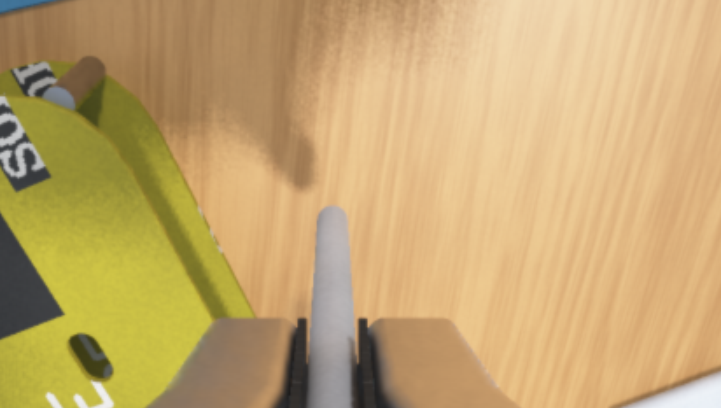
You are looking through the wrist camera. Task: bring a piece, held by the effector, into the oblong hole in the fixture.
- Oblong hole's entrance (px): x=90, y=359
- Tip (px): x=332, y=235
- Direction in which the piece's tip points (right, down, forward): [0.00, -0.38, 0.92]
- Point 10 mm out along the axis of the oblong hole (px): x=75, y=390
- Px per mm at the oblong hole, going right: 5.9
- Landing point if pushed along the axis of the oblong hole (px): x=332, y=225

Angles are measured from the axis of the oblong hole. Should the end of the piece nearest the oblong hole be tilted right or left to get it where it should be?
left

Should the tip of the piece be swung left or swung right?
It should be swung left.

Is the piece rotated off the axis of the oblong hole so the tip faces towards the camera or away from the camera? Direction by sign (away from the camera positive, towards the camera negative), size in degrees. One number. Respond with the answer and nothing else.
8

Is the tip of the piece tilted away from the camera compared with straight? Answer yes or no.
yes

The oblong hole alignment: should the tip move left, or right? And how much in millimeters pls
Left, 31.9 mm

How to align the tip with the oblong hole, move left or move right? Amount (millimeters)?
Left, 31.9 mm

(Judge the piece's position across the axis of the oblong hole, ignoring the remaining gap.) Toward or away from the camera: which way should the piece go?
Away from the camera

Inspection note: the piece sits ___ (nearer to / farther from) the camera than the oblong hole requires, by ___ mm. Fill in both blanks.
Nearer to, 37.6 mm

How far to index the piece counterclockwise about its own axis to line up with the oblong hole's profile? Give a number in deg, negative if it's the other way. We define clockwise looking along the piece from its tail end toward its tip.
23

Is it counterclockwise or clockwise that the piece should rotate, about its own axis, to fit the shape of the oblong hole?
Counterclockwise
